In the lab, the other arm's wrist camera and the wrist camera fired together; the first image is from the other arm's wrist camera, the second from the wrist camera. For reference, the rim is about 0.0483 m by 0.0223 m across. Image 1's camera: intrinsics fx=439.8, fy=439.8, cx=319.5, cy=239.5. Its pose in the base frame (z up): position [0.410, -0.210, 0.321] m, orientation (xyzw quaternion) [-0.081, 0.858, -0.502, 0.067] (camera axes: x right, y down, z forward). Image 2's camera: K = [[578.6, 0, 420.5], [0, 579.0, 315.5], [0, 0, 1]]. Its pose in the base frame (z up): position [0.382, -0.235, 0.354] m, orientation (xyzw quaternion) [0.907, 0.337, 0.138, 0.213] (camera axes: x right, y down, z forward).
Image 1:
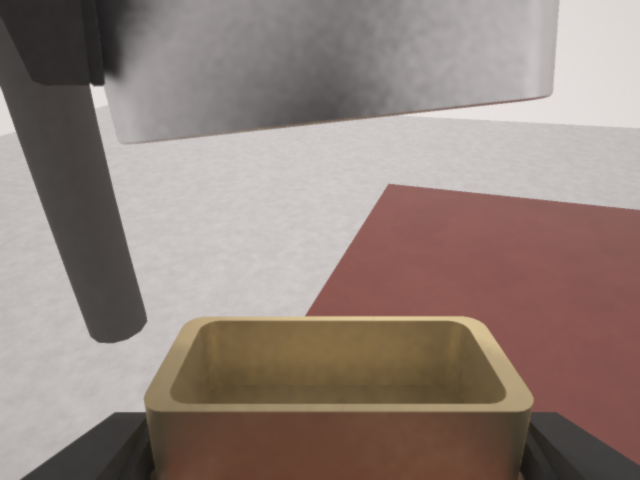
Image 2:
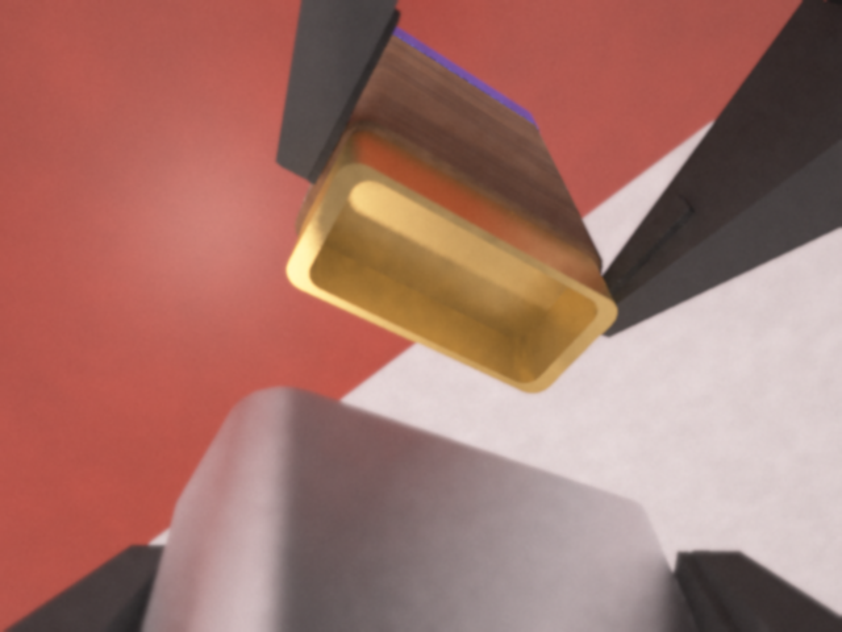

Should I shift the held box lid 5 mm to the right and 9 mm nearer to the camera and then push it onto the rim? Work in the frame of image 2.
Not yet. Swing the held box lid's tail end 5.3° to the left and 3.2° nearer to the camera, pivoting on its leading end. Then make that move, and guide it straight on.

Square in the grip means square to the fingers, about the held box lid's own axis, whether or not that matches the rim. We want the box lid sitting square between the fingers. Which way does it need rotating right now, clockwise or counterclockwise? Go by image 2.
It needs rotating counterclockwise, by 31.1°.

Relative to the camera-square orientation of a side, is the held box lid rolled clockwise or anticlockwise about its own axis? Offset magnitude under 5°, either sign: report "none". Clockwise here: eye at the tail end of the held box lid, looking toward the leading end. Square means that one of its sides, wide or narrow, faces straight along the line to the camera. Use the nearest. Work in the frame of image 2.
clockwise
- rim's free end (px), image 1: [336, 355]
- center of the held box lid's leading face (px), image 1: [329, 113]
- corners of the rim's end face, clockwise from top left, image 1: [188, 316], [479, 316], [543, 411], [134, 411]
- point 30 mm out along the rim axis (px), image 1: [339, 140]
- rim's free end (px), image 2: [456, 294]
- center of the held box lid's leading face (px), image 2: [426, 516]
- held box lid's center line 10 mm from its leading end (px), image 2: [436, 603]
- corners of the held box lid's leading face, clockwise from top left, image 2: [254, 369], [663, 508], [530, 605], [162, 525]
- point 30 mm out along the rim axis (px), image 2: [468, 445]
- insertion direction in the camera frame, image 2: [0.00, -0.58, 0.81]
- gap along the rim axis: 32 mm
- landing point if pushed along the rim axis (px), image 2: [425, 343]
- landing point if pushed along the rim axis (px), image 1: [328, 318]
